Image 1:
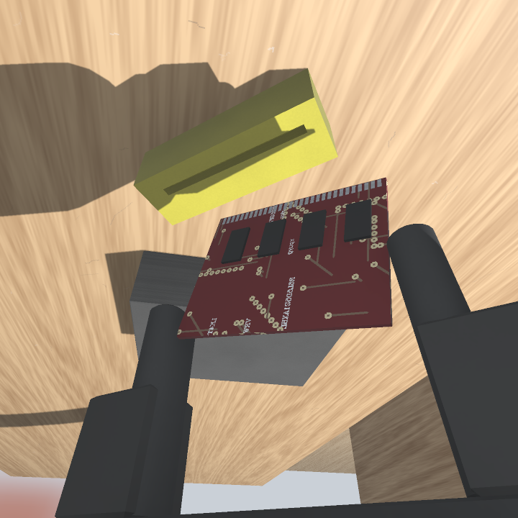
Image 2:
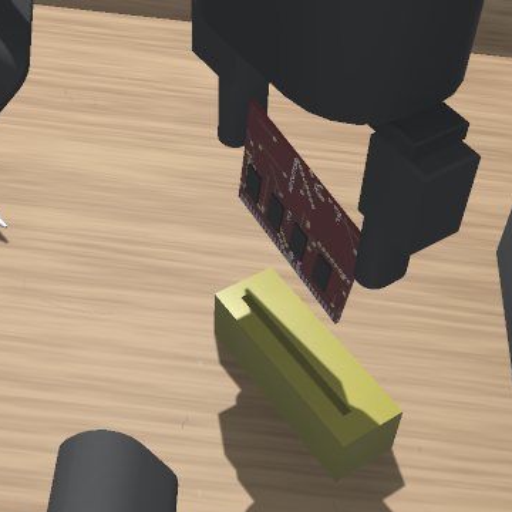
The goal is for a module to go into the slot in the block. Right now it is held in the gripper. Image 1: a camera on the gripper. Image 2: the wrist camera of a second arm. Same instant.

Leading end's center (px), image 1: (294,201)
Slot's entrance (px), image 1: (230,162)
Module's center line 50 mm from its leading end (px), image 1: (268,326)
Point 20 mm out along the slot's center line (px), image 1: (227,195)
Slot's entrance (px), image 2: (293,351)
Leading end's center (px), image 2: (286,257)
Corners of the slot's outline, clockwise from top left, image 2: (240,297), (248,293), (351,411), (343,416)
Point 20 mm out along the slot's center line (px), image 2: (298,316)
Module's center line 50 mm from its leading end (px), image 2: (306,172)
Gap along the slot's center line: 24.8 mm
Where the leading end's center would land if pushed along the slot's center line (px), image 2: (282,302)
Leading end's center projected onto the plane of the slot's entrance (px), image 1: (290,160)
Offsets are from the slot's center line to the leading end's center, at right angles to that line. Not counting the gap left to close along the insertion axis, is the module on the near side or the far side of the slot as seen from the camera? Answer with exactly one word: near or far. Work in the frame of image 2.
far
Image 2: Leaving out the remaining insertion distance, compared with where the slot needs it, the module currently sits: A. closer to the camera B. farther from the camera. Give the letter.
B
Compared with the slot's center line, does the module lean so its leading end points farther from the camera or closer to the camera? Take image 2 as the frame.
Farther
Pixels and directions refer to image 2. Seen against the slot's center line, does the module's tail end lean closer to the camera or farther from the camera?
Closer
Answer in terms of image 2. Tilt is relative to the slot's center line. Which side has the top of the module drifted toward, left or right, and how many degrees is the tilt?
Right, 4°
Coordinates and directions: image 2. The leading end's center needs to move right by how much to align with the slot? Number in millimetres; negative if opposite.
6.3
